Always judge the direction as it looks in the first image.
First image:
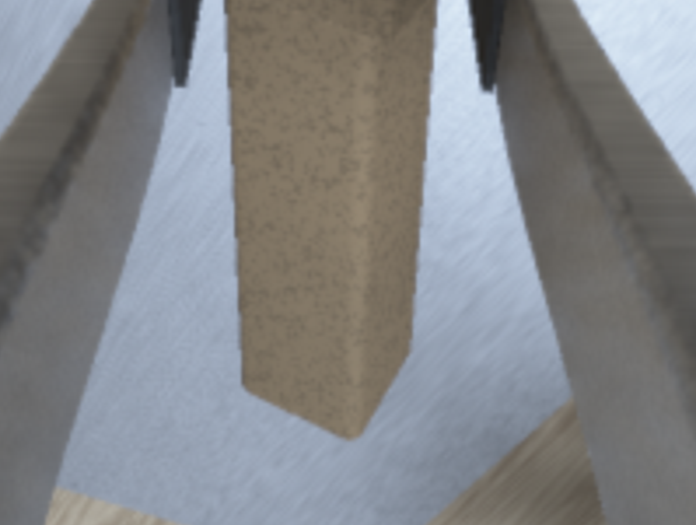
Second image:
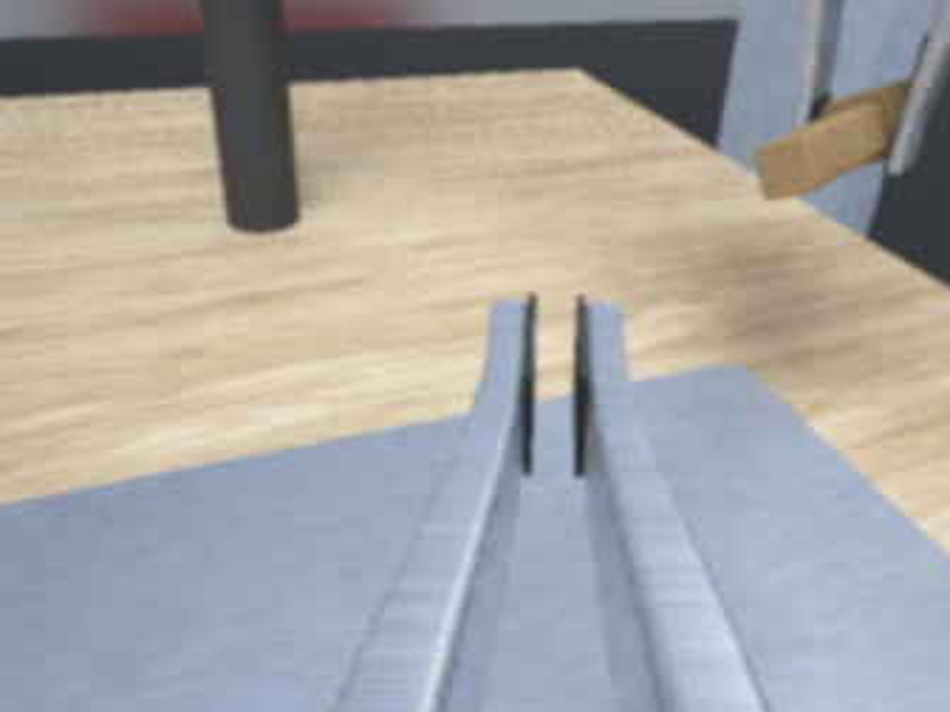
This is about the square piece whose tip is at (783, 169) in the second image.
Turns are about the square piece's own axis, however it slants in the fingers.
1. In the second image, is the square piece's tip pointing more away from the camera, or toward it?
toward
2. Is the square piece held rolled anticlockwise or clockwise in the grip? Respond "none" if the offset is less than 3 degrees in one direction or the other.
clockwise
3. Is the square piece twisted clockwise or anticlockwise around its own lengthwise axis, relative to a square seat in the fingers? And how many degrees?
28 degrees clockwise
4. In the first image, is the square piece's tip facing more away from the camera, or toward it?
away
